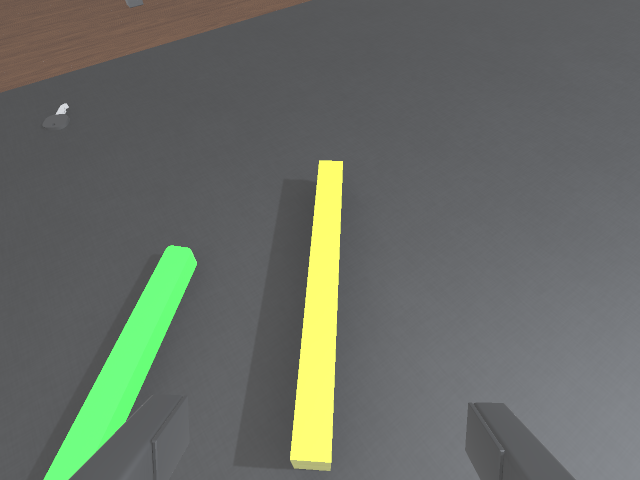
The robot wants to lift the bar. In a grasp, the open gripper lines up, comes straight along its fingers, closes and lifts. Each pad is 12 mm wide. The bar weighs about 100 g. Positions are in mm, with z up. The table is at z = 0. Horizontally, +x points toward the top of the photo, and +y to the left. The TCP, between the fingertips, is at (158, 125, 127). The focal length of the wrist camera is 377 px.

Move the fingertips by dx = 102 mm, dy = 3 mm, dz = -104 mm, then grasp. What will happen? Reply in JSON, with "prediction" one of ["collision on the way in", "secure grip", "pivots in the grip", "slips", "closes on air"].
{"prediction": "secure grip"}
